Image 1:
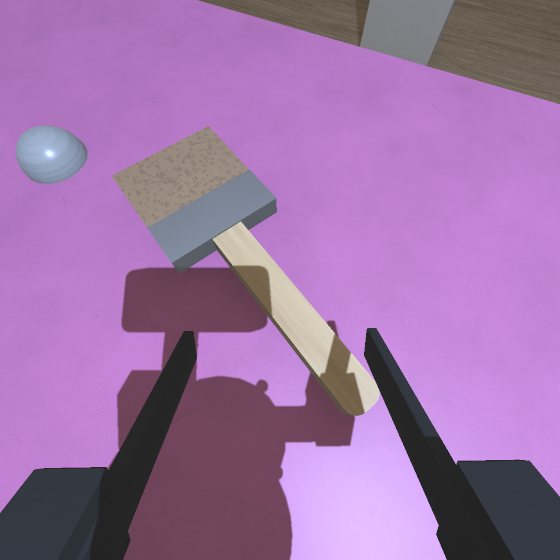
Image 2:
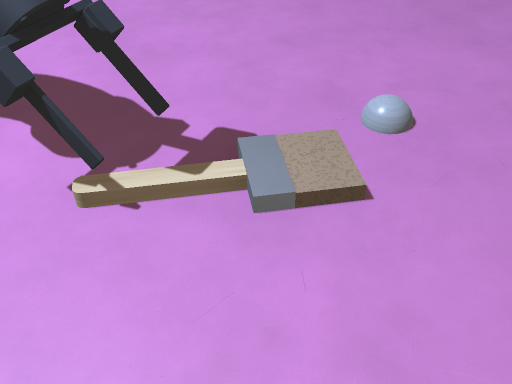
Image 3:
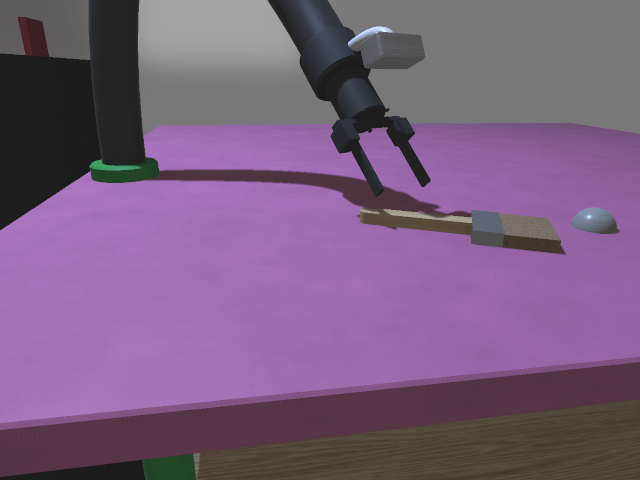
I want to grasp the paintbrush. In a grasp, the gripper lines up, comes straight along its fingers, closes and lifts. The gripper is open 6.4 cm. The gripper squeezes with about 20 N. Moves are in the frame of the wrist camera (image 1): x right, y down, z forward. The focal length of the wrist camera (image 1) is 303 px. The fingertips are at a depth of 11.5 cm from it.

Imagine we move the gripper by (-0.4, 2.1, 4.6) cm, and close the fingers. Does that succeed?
No

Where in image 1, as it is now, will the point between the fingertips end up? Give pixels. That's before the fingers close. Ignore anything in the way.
(272, 364)

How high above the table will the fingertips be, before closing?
-1.7 cm
